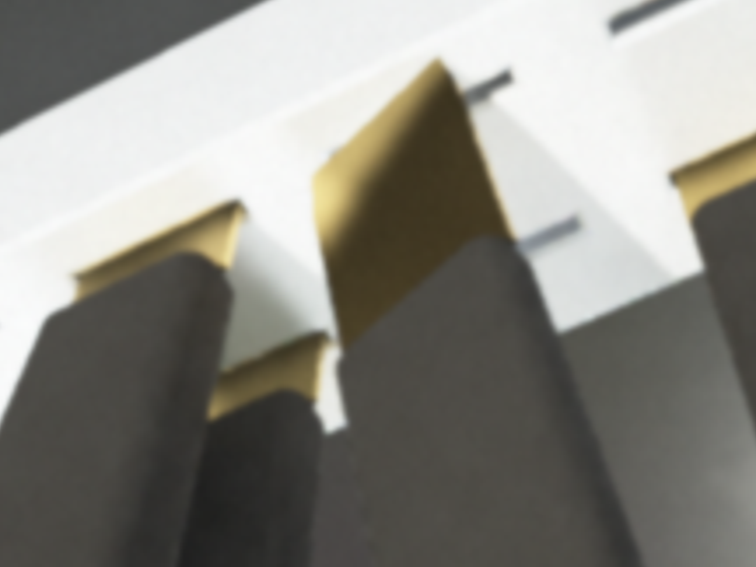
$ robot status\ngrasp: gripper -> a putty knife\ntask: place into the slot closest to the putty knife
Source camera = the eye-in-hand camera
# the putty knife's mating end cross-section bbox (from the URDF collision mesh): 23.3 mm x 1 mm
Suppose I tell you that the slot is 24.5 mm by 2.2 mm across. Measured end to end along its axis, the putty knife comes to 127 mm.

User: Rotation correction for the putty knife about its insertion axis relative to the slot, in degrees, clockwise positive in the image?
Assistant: +16
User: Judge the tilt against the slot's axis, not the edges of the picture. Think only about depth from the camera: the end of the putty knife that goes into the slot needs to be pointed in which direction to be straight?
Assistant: Away from the camera
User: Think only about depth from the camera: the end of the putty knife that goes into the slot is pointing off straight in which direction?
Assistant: Toward the camera
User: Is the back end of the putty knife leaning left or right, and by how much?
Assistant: Right, 10°
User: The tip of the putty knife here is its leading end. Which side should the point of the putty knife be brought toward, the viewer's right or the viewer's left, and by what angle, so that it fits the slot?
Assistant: The viewer's right, 10°
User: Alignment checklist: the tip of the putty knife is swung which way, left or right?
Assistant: left
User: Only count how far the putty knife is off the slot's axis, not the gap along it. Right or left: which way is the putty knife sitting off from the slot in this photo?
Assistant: left
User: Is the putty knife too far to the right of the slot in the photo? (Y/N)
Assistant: N
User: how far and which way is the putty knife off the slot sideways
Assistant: 5.6 mm left
